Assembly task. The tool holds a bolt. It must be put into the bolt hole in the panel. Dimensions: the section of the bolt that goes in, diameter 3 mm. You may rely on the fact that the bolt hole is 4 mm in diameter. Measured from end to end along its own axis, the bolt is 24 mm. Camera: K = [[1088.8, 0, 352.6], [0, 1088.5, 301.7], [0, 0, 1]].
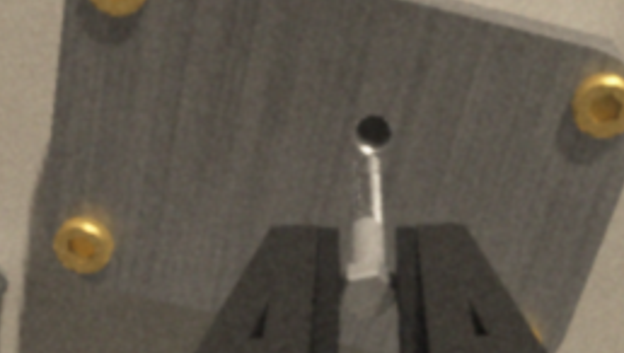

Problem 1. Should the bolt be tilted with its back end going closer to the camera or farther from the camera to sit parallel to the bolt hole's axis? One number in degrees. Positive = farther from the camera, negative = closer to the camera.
-5
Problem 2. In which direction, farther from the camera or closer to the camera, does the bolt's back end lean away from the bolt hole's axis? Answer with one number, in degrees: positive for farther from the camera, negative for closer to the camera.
5
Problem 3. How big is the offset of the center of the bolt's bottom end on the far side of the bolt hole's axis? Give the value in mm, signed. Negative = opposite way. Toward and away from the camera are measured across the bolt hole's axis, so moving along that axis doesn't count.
-0.5
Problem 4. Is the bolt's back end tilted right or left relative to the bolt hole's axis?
right
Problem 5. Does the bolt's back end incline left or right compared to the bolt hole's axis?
right
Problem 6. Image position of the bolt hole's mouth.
(373, 133)
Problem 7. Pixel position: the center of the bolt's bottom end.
(366, 165)
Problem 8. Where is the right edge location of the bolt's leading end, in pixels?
(381, 167)
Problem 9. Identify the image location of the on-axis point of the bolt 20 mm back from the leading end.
(368, 273)
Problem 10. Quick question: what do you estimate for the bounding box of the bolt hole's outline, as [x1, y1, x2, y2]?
[355, 116, 391, 150]
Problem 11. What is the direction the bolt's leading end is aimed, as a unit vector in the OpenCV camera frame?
[0.00, -0.57, 0.82]
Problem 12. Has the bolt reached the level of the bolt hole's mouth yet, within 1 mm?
no
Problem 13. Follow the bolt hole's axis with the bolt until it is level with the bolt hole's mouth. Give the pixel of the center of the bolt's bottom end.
(372, 128)
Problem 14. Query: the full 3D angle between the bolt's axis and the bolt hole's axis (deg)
7 degrees
